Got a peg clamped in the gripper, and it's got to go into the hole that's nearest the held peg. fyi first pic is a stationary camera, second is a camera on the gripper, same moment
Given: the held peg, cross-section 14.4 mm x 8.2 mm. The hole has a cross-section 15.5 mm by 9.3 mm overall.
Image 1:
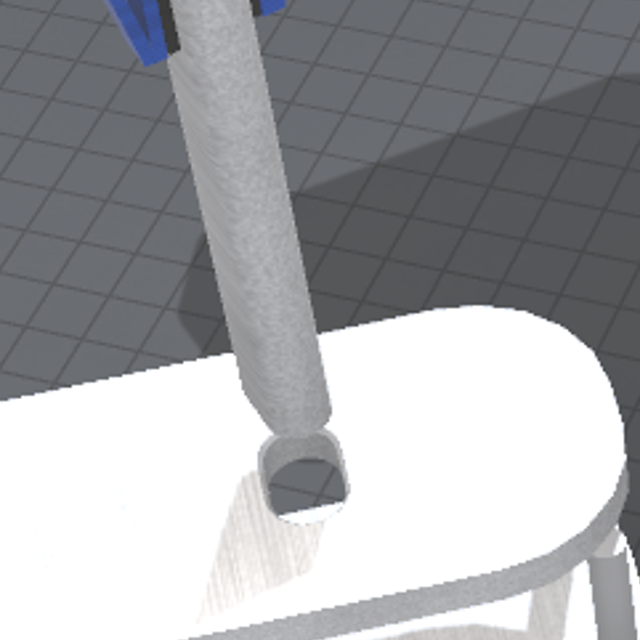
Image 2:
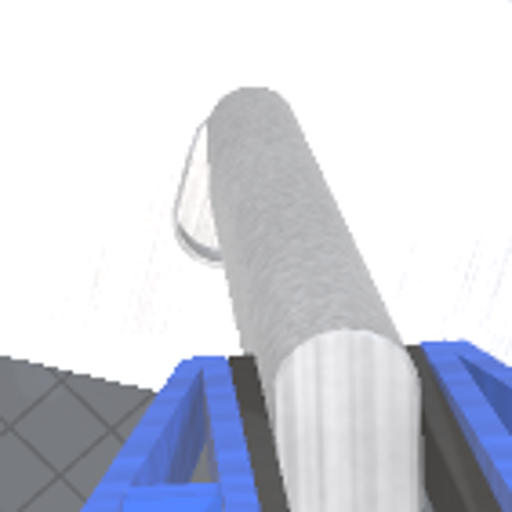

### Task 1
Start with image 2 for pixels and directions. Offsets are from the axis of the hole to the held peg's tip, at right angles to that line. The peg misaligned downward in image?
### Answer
No
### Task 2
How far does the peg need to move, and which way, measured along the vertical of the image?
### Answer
4 mm toward the bottom
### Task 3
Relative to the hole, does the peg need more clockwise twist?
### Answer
Yes.
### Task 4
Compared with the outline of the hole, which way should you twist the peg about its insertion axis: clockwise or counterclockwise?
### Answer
Twist it clockwise.
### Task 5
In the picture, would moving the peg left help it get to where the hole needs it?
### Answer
Yes
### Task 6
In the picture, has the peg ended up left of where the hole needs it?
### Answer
No
